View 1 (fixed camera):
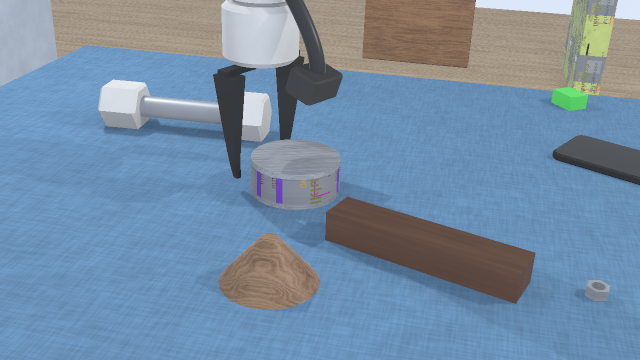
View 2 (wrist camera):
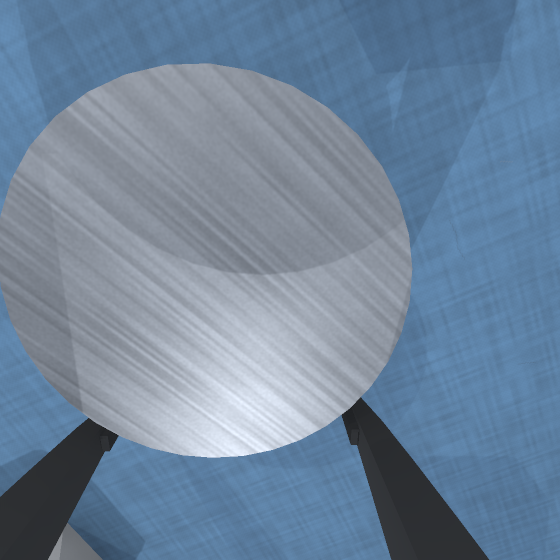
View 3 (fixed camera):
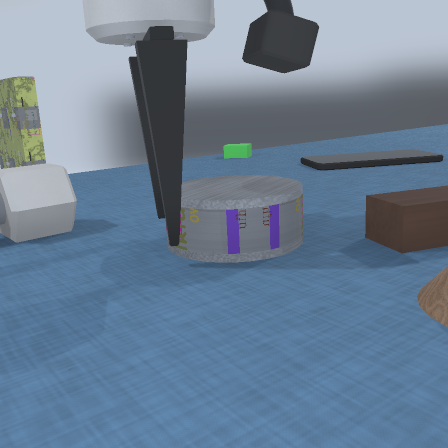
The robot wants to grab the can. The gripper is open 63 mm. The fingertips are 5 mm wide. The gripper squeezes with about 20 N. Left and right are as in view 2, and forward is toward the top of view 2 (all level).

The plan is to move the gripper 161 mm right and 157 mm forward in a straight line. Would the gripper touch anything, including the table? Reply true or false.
true
